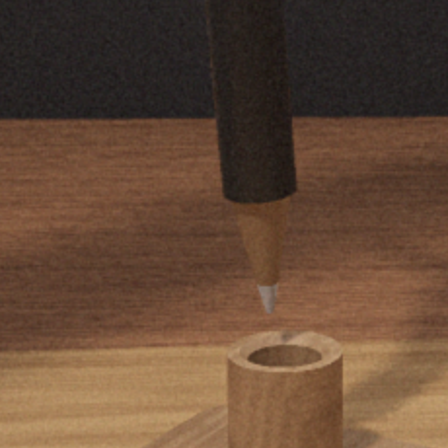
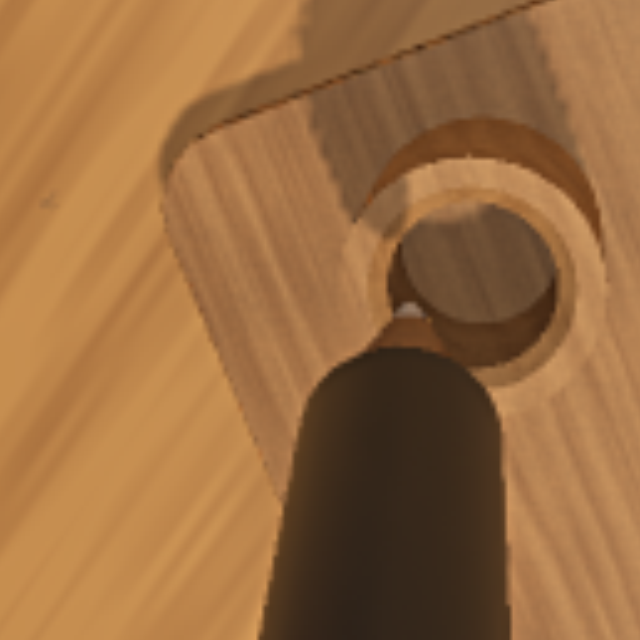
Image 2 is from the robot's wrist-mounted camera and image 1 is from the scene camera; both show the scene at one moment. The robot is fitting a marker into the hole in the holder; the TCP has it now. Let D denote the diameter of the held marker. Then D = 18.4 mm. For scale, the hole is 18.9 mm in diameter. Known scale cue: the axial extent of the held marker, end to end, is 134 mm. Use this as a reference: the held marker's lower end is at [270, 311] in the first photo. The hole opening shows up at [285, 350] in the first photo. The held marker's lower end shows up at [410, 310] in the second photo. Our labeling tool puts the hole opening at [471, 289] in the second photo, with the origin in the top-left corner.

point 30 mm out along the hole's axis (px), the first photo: [284, 236]
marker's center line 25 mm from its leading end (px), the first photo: [262, 220]
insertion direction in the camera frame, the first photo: [-0.01, 0.98, 0.18]
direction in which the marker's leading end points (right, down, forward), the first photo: [0.04, 0.95, 0.29]
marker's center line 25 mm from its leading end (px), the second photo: [403, 405]
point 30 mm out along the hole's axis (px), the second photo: [457, 363]
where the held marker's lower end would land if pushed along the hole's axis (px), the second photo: [416, 291]
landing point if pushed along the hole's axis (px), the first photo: [270, 344]
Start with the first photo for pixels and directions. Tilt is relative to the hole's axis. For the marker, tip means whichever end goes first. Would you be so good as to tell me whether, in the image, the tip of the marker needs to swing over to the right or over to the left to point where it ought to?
It needs to swing 4° over to the left.
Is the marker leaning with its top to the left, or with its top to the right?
Top to the left
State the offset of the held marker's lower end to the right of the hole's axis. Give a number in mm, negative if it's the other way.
-3.8
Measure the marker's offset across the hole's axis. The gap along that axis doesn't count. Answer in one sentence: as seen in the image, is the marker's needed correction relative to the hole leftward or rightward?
Its needed correction is rightward.
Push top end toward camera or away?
away
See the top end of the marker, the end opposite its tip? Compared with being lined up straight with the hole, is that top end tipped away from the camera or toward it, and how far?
Toward the camera, 6 degrees.
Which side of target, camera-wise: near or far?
Far.
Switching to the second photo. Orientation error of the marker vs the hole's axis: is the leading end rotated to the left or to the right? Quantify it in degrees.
3 deg left
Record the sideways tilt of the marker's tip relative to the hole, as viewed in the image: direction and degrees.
Left, 3°
